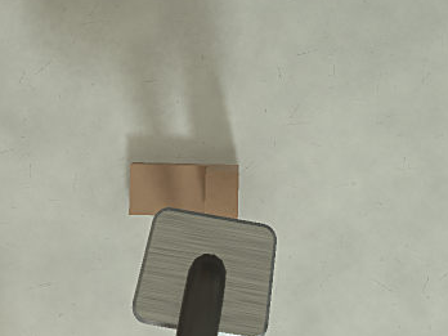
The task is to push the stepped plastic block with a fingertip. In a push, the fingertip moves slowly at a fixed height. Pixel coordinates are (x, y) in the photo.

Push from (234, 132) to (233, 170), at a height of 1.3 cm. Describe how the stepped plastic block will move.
It slides, and turns clockwise by about 25° (seen from above).

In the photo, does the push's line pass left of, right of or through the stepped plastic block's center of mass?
Right of it

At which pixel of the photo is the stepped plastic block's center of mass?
(199, 191)

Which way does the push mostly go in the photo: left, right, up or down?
down
